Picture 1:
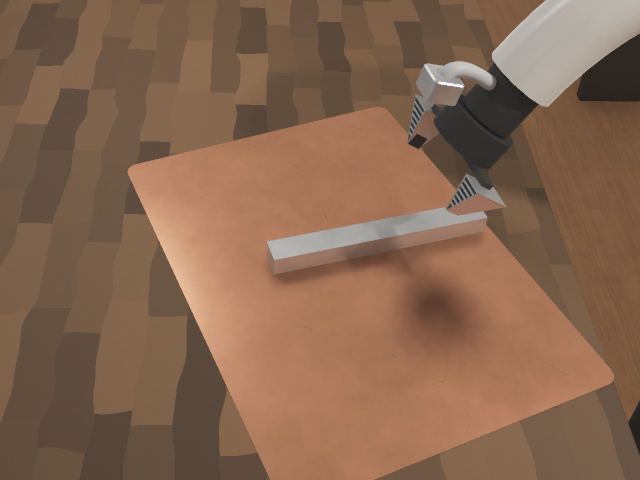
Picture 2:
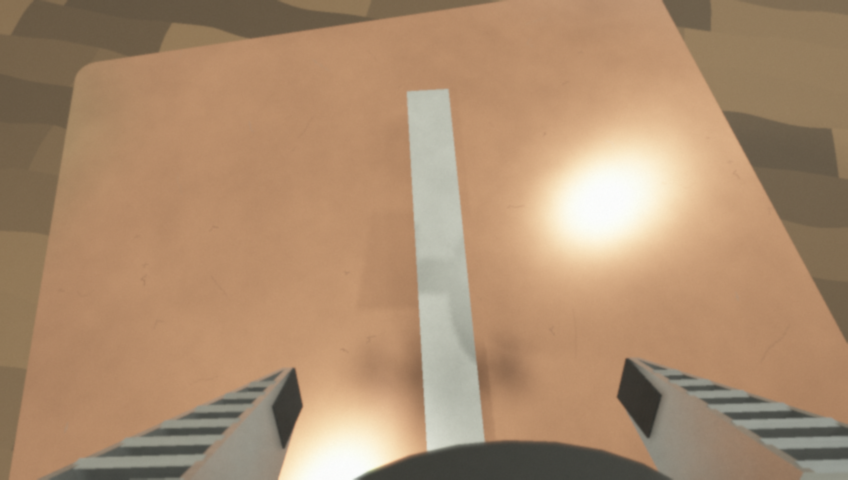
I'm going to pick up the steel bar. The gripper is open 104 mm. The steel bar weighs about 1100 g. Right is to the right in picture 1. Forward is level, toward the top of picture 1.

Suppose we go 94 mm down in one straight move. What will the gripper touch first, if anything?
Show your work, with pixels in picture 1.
Path of the gripper's tip: (431, 177) to (419, 242)
Height above the table: 83 mm to -11 mm
After 79 mm, a finger hits the table at (409, 203).
Answer: The table
